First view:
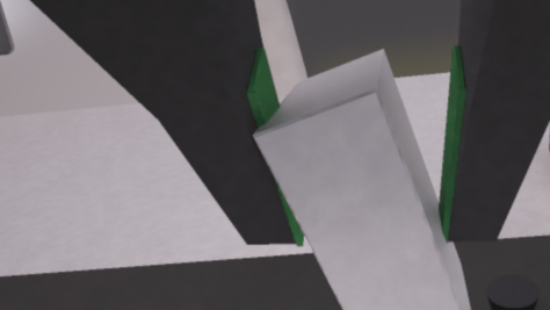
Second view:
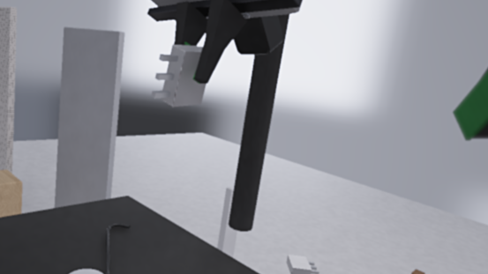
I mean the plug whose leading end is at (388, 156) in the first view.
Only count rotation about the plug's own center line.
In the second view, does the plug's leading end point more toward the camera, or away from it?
Toward
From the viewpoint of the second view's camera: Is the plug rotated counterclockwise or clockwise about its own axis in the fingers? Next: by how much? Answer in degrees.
19° clockwise
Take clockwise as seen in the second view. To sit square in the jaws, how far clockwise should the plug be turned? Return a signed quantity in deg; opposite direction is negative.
-19
